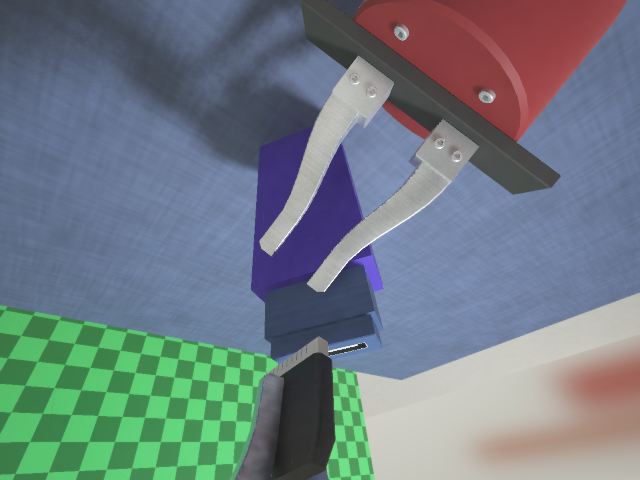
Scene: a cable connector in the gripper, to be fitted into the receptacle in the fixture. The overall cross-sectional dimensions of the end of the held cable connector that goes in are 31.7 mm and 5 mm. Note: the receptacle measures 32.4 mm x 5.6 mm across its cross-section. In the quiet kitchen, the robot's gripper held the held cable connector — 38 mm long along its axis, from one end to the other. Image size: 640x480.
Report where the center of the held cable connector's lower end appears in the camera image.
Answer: (295, 358)
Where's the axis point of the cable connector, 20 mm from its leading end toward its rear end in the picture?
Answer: (290, 412)
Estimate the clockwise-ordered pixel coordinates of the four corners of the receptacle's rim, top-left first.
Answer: (288, 360), (364, 342), (367, 347), (294, 364)
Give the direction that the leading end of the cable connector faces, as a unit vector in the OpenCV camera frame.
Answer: [0.00, -0.52, 0.85]
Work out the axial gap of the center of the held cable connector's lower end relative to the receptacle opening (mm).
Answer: 3
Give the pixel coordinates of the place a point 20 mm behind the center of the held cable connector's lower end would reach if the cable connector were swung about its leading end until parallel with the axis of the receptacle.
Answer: (297, 419)
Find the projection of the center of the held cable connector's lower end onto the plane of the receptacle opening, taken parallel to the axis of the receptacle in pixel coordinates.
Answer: (294, 351)
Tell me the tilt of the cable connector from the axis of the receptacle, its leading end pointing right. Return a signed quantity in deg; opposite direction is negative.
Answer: 5
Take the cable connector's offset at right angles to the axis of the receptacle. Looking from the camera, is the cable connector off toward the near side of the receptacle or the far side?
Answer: Near side
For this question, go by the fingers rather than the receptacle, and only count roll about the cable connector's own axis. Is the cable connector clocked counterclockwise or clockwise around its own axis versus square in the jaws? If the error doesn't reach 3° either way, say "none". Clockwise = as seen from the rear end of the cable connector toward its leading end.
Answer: clockwise
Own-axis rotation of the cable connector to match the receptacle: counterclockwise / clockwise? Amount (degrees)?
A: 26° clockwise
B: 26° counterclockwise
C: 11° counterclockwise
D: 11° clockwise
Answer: A
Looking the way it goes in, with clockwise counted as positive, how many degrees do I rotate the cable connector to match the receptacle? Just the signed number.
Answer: +26
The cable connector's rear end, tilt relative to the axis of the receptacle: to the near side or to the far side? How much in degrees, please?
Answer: 17° to the near side
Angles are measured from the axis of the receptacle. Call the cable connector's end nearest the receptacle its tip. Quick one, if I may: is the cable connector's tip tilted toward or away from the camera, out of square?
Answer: Away
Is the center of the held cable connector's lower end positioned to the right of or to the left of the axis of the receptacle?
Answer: left
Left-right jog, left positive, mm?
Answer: -13 mm
